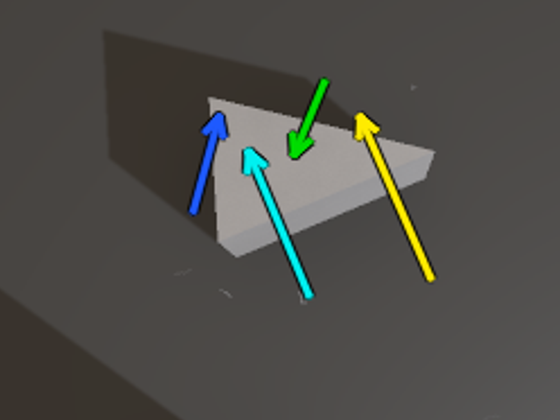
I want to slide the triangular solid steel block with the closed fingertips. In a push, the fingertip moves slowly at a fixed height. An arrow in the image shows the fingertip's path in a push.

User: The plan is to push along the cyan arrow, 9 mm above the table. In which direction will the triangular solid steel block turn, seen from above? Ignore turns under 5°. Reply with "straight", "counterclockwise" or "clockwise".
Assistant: clockwise
